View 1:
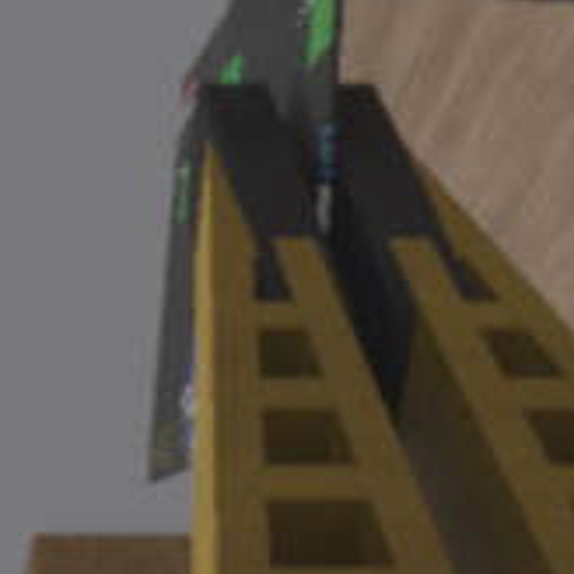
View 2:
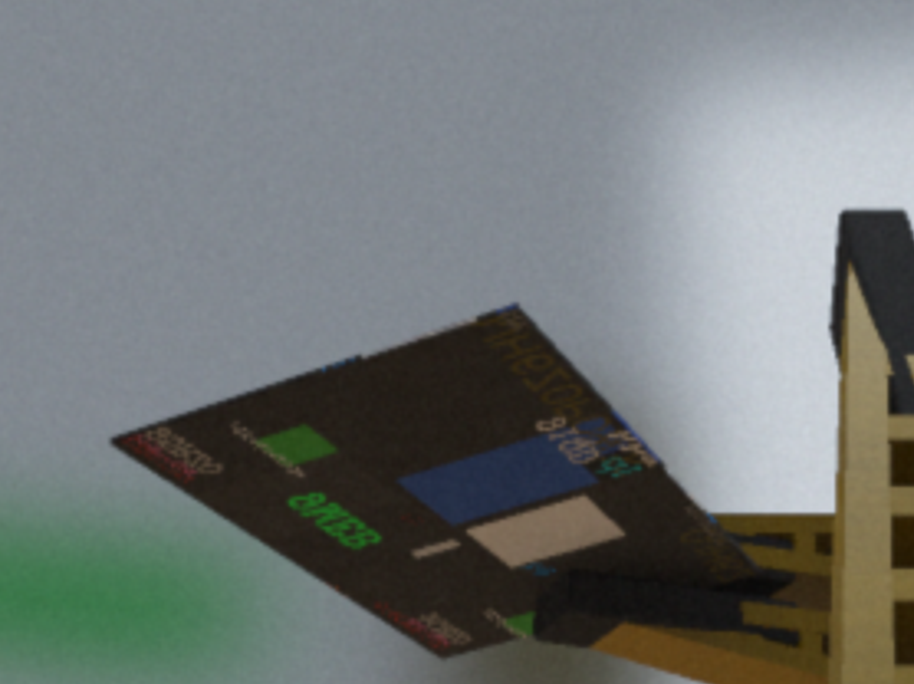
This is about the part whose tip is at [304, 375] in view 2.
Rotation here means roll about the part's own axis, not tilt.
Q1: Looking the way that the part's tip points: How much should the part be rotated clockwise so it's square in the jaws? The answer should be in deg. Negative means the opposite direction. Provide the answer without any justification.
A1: -7
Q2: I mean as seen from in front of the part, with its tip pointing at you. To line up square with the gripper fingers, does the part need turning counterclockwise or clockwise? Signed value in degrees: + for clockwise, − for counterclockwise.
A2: 7
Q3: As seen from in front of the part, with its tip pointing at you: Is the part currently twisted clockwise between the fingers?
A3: No
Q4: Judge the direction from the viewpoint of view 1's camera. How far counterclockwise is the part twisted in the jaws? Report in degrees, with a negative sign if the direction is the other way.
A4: -7
